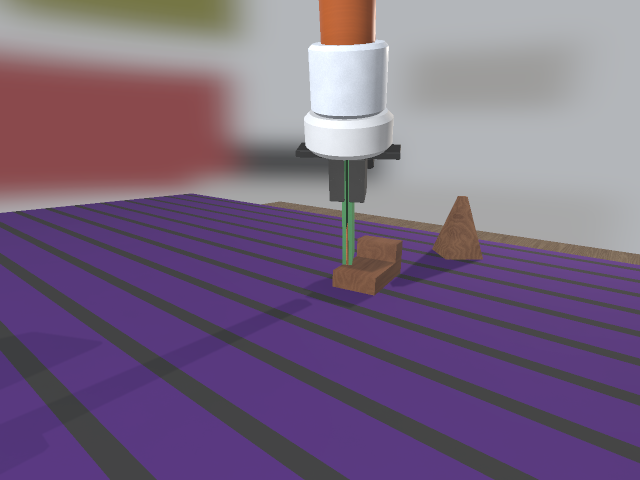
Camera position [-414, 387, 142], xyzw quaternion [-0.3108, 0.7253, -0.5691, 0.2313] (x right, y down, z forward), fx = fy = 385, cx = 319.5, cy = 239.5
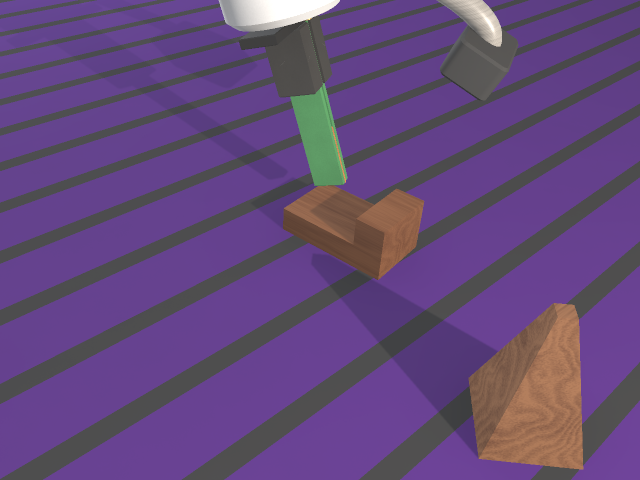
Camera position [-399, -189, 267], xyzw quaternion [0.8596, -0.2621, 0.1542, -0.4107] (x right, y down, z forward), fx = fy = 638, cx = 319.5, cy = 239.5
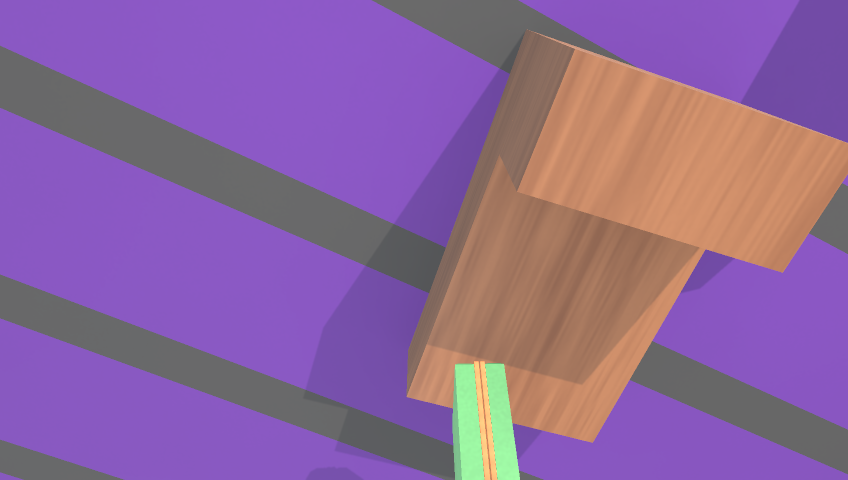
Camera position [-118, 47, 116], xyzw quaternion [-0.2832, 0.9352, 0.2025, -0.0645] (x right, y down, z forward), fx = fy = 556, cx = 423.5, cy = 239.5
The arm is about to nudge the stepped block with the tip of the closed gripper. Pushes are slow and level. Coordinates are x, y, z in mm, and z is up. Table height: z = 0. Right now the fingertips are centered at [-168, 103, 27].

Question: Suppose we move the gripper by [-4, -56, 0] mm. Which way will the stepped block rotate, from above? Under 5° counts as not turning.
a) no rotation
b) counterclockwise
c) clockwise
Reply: a
